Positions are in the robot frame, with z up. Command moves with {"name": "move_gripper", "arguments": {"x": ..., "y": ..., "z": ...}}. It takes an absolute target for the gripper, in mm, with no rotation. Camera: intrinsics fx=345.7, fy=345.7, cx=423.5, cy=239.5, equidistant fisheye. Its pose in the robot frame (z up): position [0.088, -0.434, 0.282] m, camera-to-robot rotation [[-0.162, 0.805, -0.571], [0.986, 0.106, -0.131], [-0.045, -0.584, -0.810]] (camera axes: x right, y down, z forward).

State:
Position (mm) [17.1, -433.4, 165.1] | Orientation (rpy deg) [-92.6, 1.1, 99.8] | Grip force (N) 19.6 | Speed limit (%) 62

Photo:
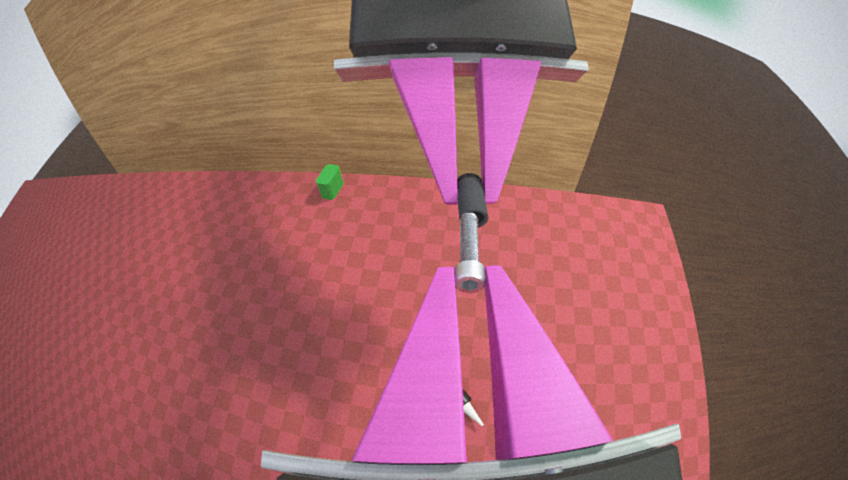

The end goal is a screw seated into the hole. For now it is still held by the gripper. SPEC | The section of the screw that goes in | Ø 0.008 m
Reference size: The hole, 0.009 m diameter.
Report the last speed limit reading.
62%
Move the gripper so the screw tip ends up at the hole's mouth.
{"name": "move_gripper", "arguments": {"x": 15.8, "y": -431.0, "z": 163.4}}
